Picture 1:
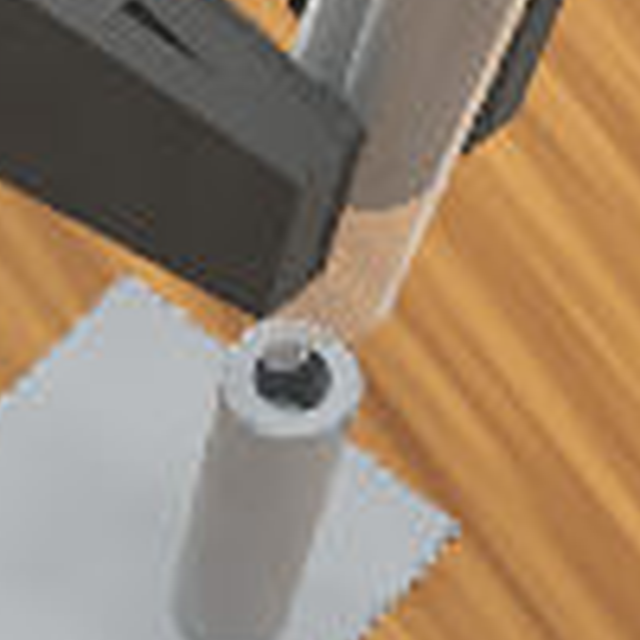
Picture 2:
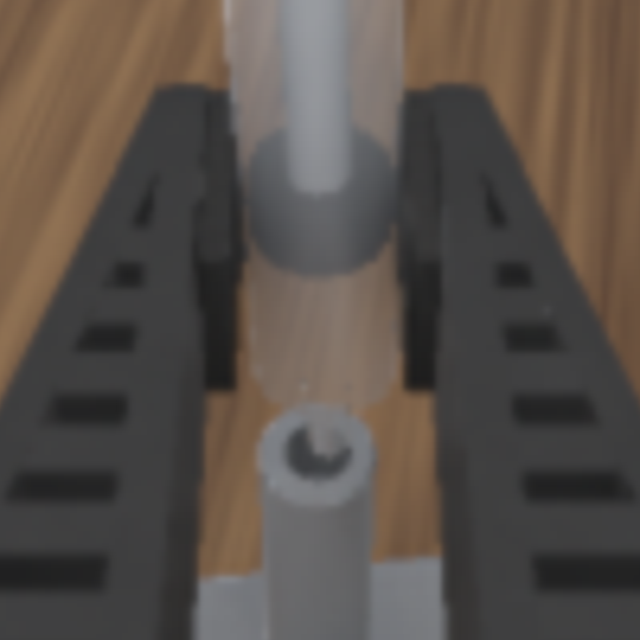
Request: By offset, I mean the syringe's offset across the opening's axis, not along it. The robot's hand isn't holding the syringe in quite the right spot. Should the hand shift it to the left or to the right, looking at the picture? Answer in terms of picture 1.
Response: It should shift it to the right.

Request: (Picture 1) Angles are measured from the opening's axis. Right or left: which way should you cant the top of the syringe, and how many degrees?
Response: Left, 3 degrees
